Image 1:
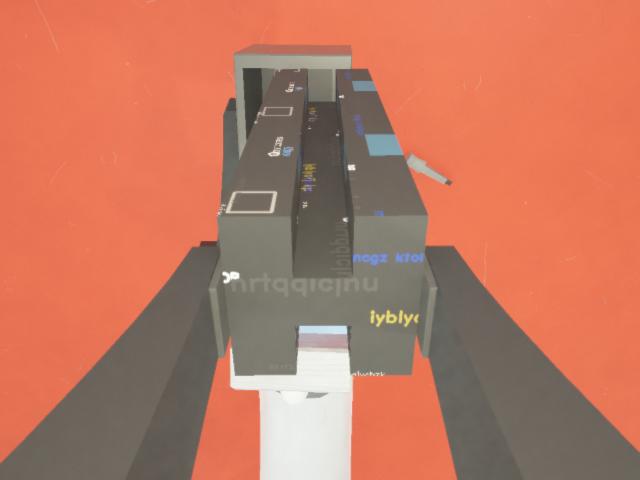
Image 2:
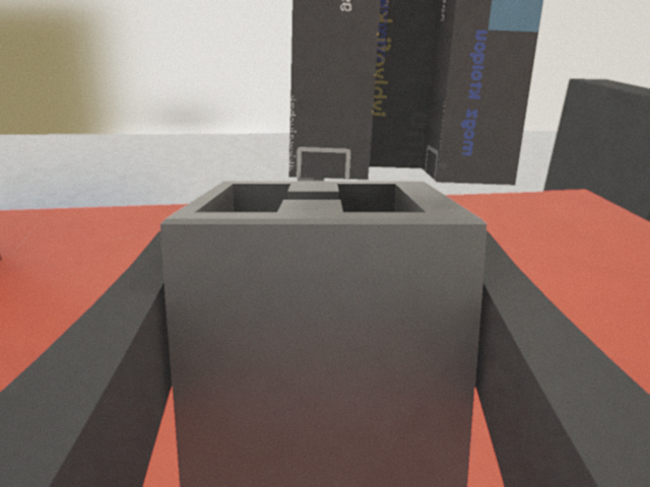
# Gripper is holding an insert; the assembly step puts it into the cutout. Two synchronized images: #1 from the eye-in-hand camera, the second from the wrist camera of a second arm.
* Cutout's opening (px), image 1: (288, 114)
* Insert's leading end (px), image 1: (322, 114)
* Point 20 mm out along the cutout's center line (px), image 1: (283, 123)
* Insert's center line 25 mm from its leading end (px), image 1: (322, 132)
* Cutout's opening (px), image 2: (312, 195)
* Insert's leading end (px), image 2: (387, 163)
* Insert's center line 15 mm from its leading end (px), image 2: (393, 85)
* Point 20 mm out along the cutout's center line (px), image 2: (312, 92)
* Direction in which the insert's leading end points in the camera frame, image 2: [-0.04, 0.95, 0.31]
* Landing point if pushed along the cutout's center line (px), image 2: (387, 194)
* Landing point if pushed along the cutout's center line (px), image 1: (322, 112)

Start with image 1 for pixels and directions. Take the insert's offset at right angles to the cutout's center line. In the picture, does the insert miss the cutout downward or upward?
It misses upward in the picture.

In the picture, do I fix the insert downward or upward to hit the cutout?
Fix it downward in the picture.

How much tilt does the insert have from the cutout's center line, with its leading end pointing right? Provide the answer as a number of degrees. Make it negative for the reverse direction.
-2

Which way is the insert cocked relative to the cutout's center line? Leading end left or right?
Left

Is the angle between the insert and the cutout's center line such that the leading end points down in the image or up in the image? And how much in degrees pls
4° up
